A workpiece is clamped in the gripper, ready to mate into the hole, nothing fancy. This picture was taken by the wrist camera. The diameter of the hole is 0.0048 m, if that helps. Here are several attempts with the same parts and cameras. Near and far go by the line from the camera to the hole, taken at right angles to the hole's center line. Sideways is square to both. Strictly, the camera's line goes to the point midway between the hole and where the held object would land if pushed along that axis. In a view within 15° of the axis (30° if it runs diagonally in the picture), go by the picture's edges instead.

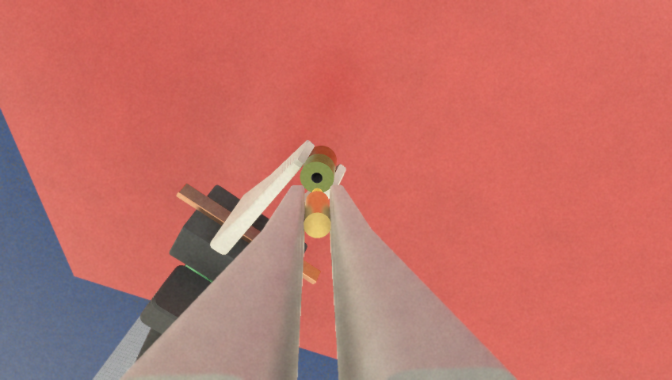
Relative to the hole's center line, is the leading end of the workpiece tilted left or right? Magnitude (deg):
4.4° left
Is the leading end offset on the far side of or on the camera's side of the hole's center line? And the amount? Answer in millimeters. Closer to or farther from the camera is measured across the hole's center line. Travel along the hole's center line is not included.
3.2 mm to the camera's side
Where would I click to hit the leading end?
(317, 193)
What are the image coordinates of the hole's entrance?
(316, 177)
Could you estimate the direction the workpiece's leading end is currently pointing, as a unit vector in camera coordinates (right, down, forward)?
[-0.04, -0.31, 0.95]

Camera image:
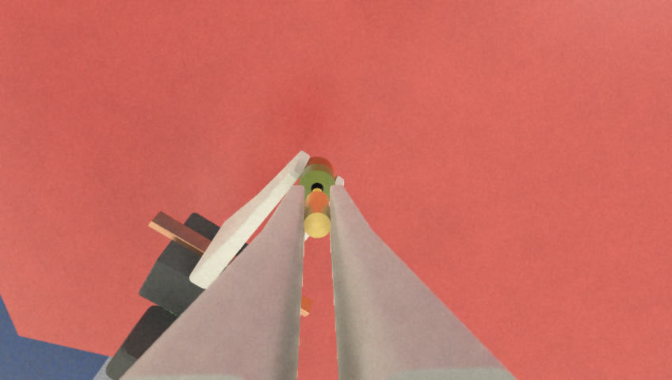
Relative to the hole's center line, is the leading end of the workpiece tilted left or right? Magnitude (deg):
0.0°
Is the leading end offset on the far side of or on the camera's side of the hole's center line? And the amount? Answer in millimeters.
0.0 mm
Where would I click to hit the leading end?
(317, 193)
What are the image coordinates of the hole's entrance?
(317, 188)
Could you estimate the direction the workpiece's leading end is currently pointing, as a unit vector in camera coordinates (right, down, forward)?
[-0.04, -0.31, 0.95]

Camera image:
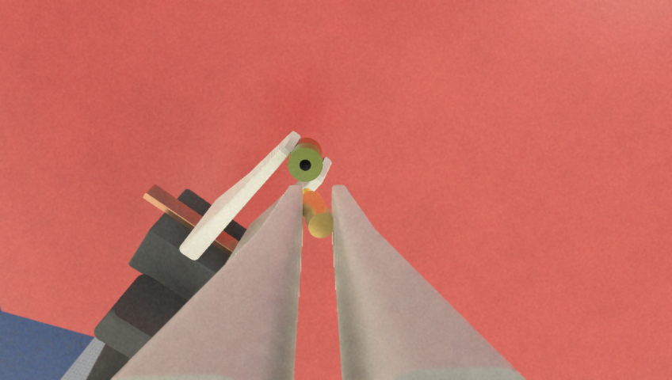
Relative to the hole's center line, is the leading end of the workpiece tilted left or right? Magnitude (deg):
10.5° left
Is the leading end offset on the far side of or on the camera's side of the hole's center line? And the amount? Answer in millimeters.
5.7 mm to the far side
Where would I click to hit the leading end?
(306, 192)
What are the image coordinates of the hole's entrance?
(305, 165)
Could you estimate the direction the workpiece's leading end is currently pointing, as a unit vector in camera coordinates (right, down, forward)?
[-0.22, -0.32, 0.92]

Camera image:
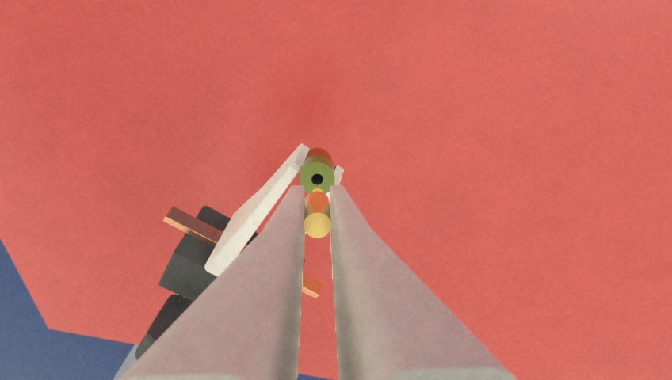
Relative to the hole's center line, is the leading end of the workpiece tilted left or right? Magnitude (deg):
0.2° left
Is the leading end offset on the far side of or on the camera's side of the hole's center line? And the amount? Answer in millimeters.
0.0 mm
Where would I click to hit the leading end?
(317, 193)
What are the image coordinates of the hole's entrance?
(317, 179)
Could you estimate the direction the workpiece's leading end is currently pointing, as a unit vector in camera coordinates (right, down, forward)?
[-0.04, -0.31, 0.95]

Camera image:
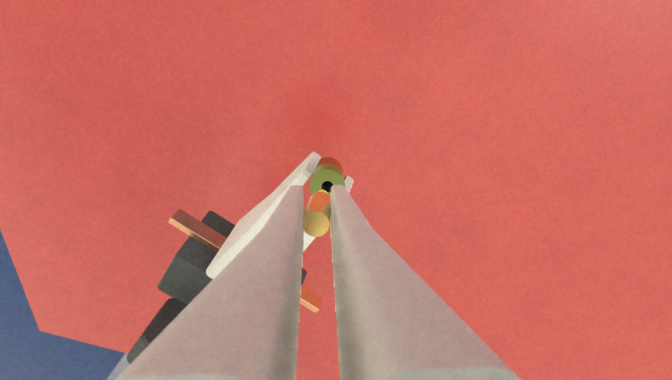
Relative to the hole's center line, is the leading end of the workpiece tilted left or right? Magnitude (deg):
2.9° right
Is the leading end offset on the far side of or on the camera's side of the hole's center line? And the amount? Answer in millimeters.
1.3 mm to the camera's side
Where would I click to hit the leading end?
(322, 194)
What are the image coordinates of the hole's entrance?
(327, 186)
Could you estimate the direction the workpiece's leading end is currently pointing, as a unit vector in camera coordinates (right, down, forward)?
[0.04, -0.28, 0.96]

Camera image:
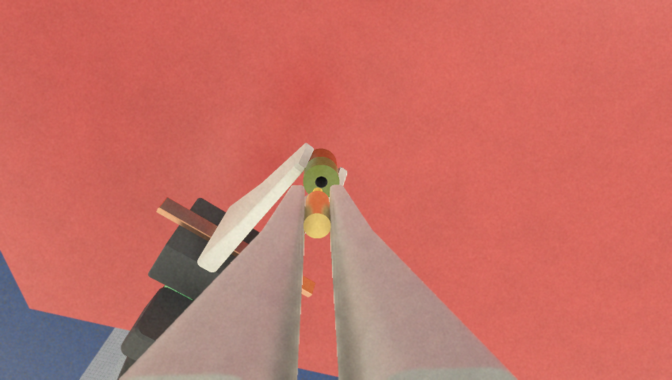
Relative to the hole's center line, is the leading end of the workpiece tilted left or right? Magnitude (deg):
0.4° right
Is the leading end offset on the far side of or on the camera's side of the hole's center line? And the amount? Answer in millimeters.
0.0 mm
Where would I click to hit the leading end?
(317, 192)
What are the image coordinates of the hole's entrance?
(321, 182)
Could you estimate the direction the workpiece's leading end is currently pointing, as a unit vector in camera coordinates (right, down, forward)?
[-0.03, -0.33, 0.94]

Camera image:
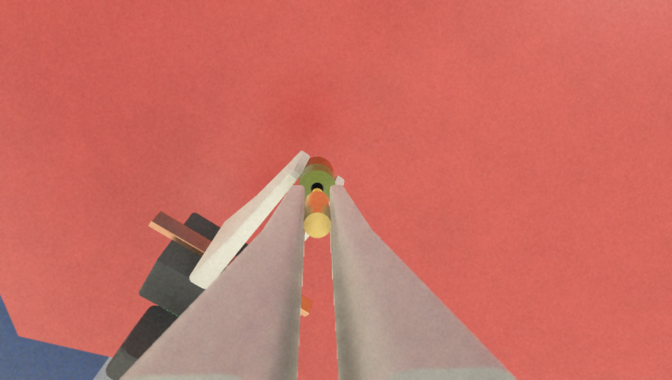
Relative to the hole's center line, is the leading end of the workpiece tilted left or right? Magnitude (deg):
0.0°
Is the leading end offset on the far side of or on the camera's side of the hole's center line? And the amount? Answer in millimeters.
0.0 mm
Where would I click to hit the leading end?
(317, 193)
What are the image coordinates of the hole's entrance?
(317, 188)
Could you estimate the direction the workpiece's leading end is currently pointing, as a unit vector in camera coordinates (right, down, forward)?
[-0.04, -0.31, 0.95]

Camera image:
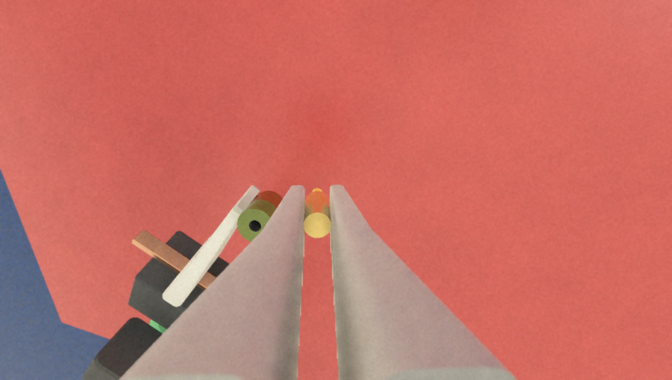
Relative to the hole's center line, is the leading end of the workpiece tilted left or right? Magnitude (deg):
6.7° left
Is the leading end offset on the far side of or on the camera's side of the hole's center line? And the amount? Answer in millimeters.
27.0 mm to the camera's side
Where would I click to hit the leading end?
(317, 193)
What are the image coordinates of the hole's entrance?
(255, 226)
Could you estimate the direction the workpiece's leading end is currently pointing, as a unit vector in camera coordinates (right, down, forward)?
[-0.04, -0.31, 0.95]
